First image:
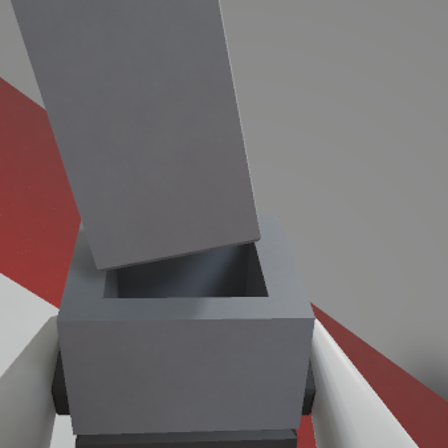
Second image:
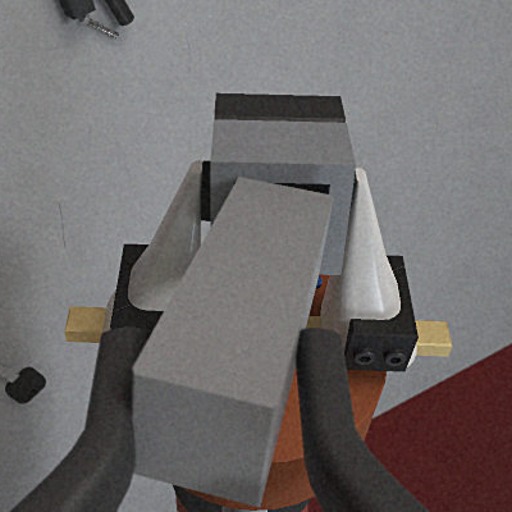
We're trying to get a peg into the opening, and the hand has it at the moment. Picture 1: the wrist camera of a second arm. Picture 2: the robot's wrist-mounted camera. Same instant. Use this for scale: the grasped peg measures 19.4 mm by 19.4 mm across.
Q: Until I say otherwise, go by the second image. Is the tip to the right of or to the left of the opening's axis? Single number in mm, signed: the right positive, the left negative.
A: 0
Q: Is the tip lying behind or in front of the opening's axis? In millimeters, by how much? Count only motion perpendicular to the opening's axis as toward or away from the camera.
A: 1 mm in front
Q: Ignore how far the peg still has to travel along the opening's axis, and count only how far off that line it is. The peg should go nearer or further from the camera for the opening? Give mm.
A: Further, 1 mm.
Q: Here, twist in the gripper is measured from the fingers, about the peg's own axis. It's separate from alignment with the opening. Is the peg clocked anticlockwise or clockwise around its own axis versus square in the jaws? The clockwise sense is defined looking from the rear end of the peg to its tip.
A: clockwise
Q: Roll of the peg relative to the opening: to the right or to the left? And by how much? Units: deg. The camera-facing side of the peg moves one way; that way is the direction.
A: 4.0 deg right
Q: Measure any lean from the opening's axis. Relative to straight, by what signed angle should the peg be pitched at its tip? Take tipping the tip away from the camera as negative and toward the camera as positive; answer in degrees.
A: +9.2°
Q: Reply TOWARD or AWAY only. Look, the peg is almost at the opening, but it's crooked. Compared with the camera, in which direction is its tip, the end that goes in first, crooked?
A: AWAY
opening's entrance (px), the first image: (184, 258)
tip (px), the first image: (183, 231)
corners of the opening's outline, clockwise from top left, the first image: (113, 226), (250, 226), (268, 296), (102, 298)
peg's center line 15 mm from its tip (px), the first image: (154, 110)
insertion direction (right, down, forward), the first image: [-0.04, 0.80, 0.60]
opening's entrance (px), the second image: (279, 221)
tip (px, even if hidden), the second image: (280, 226)
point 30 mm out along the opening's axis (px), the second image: (285, 323)
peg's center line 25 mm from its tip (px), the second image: (254, 293)
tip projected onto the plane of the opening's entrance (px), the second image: (279, 217)
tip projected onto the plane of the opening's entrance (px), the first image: (183, 254)
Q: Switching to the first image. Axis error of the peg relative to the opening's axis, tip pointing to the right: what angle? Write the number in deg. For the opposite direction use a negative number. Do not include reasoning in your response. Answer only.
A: 13.0
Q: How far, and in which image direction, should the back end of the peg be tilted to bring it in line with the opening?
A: 13.0° to the right
